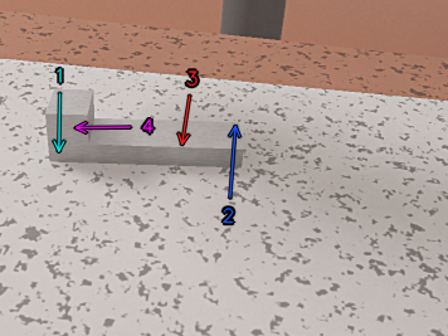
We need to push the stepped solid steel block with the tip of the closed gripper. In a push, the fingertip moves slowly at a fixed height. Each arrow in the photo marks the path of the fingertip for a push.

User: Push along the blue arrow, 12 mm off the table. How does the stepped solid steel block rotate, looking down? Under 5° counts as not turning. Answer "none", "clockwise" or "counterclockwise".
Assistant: counterclockwise
